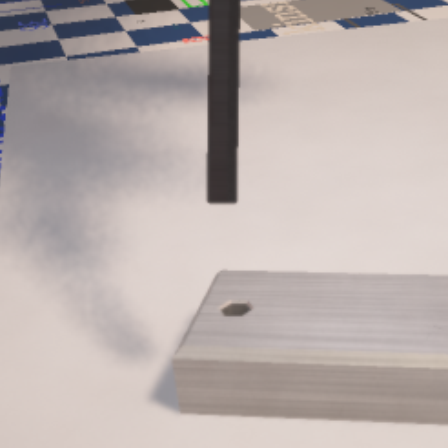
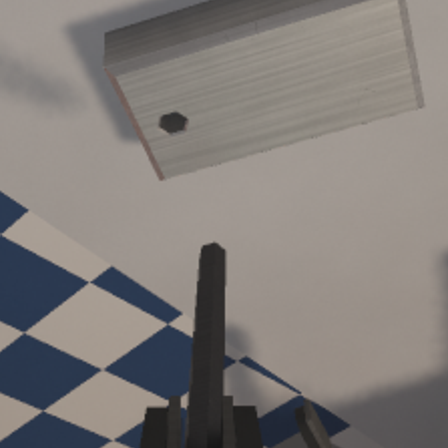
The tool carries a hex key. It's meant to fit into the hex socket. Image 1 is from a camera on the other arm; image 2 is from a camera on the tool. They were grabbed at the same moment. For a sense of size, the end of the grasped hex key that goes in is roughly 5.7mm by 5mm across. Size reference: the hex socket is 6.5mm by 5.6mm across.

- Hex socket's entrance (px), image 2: (172, 124)
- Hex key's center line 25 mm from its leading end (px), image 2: (209, 319)
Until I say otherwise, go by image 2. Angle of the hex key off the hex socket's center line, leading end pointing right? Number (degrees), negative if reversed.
4
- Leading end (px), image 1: (221, 203)
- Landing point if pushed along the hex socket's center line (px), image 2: (202, 158)
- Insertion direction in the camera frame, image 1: [0.04, 0.87, 0.49]
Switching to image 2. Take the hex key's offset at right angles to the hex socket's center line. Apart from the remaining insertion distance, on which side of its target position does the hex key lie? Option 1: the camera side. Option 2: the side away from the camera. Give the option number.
2
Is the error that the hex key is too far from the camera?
Yes
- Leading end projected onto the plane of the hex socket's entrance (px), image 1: (237, 339)
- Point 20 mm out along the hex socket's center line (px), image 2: (176, 187)
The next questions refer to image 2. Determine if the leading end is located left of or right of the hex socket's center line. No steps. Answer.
Right
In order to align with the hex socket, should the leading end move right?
No
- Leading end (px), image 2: (212, 253)
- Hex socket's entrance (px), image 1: (235, 308)
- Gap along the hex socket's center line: 29 mm
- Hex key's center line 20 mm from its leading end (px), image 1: (223, 92)
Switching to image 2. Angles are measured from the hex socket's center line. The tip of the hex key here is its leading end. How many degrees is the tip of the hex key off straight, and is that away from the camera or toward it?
22°, away from the camera
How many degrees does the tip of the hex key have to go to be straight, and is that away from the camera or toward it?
22°, toward the camera
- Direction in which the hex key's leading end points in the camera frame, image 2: [0.03, -0.31, 0.95]
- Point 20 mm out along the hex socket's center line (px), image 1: (225, 220)
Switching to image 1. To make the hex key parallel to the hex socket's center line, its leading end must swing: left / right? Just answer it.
Right
